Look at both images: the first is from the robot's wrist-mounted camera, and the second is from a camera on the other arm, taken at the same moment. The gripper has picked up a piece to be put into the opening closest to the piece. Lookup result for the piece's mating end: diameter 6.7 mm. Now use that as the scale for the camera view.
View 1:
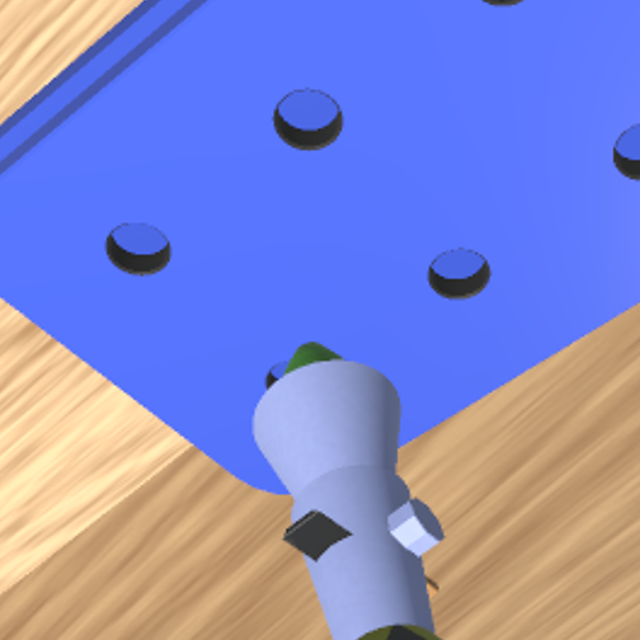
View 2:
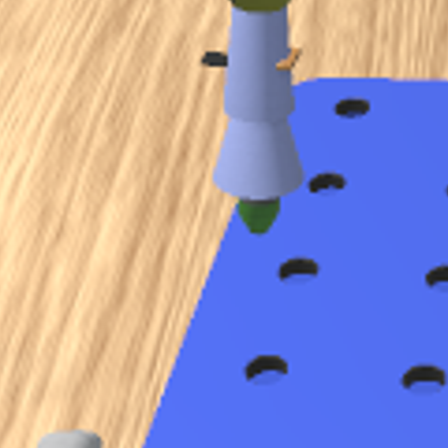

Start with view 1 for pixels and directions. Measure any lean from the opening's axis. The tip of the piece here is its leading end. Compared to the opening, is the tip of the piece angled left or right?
Left.
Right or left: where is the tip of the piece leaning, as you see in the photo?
left
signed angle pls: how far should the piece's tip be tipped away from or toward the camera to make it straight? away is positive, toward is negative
-2°
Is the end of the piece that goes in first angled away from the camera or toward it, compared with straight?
away
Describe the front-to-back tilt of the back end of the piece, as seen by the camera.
Leaning toward the camera
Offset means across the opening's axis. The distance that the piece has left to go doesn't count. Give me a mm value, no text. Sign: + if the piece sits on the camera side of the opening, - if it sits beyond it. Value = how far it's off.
-4.7
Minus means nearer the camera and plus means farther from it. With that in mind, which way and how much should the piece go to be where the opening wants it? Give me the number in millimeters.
-4.7 mm
